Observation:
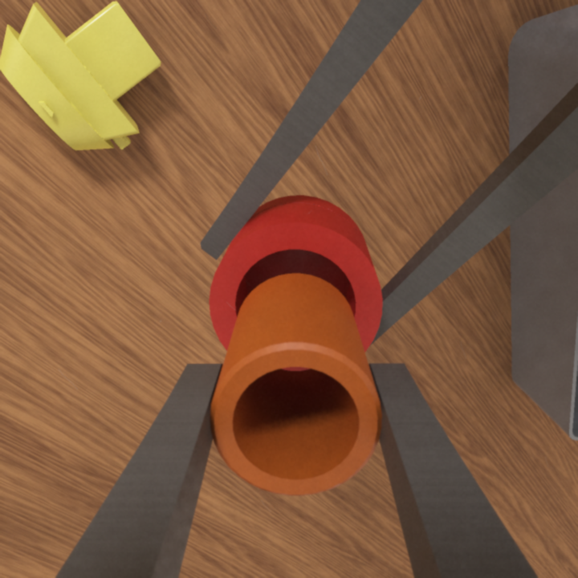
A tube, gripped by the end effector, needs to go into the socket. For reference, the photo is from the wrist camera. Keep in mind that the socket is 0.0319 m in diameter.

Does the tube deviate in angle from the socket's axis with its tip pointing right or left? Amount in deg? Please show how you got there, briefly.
Tip at (295, 331)
30 mm back along its center line: (295, 385)
If it were straight, that would be at (291, 393)
The difference has a component of 3.7 px right
At about 5.03 px/mm, that's 3.7 / 5.03 = 0.7 mm
Its rear end leans asin(0.7 / 30) = 1° that way, so its tip points left
Final answer: 1 deg left

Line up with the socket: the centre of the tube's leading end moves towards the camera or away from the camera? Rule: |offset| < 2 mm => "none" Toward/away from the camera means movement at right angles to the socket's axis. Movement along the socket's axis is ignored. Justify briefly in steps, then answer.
Tip at (295, 331), socket at (295, 307)
Gap along the axis ≈ 9.3 mm
Pushed straight in, it lands at (296, 316)
Its miss has a component of 9.1 px away from the camera
Scale that way ≈ 3.49 px/mm
Offset = 9.1 / 3.49 = 2.6 mm
Final answer: Towards

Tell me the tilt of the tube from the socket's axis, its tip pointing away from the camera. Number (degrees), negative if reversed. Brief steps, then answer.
If it were straight, the tube would be seen about 24° from end-on
It's seen about 21° from end-on
Its rear end leans 24 - 21 = 3° towards the camera, so its tip points away from the camera
Final answer: +3
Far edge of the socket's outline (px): (291, 361)
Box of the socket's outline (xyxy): [235, 249, 355, 361]
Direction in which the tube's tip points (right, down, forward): [0.01, -0.28, 0.96]
